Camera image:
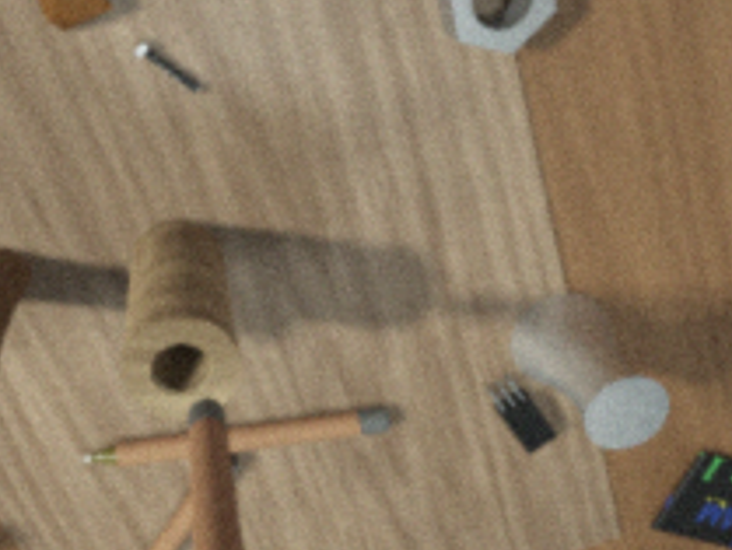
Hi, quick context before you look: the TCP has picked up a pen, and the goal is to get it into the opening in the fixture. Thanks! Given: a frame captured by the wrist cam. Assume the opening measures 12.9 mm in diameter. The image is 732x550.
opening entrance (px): (182, 370)
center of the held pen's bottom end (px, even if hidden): (206, 412)
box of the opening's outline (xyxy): [154, 345, 209, 393]
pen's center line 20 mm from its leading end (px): (210, 459)
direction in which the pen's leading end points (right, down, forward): [-0.08, -0.30, 0.95]
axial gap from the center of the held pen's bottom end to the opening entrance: 1.2 cm
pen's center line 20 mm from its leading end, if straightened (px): (211, 470)
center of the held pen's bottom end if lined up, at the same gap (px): (183, 399)
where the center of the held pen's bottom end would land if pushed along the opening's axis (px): (203, 383)
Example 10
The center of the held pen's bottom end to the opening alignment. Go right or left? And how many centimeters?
0.5 cm left
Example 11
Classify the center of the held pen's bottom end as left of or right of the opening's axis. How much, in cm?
0.5 cm right
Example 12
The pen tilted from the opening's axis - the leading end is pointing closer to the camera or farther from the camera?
farther
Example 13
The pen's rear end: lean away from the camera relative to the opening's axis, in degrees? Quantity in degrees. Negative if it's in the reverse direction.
-7
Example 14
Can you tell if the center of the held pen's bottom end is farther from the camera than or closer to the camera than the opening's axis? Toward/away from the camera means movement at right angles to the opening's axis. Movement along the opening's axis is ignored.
farther
